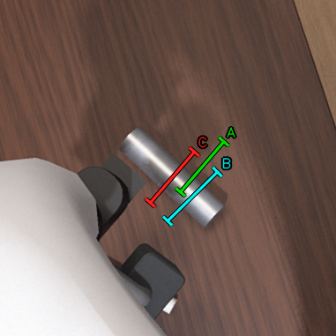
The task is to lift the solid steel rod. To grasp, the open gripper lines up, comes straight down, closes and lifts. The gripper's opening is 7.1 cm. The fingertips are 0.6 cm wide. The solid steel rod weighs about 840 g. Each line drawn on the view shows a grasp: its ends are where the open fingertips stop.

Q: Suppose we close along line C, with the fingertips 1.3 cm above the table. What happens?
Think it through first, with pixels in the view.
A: Open fingertips: (150, 202) and (194, 151)
Way in: clear.
The fingers overlap it by 2.0 cm from their tips.
Width at the pads: 3.3 cm
Once gripped, the pads press on it head-on.
Weight: about 840 g
Center of mass: (172, 177), 0.1 cm horizontally from the middle of where it's gripped
The pads can hold that.
Answer: It's held firmly, and lifts cleanly.
